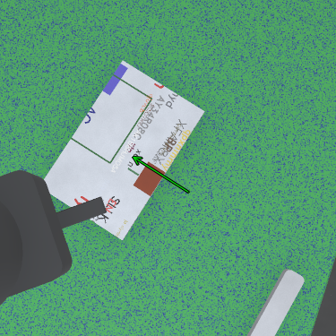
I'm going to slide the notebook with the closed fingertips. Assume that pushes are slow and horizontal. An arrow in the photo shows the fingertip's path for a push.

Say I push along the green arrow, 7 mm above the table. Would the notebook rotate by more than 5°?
No.
